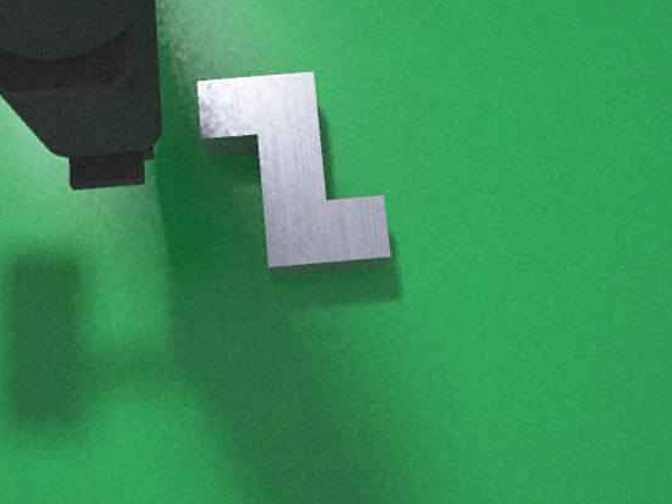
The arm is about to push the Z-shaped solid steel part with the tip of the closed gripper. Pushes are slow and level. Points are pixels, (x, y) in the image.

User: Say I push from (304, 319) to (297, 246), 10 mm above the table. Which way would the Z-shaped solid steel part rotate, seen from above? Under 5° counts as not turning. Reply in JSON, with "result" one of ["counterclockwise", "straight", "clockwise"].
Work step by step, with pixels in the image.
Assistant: In the image, it goes mostly up.
The center of mass is at (291, 176).
The push's line passes through the center of mass.
Pushing up, through the center of mass, slides it with almost no turn.
Answer: {"result": "straight"}
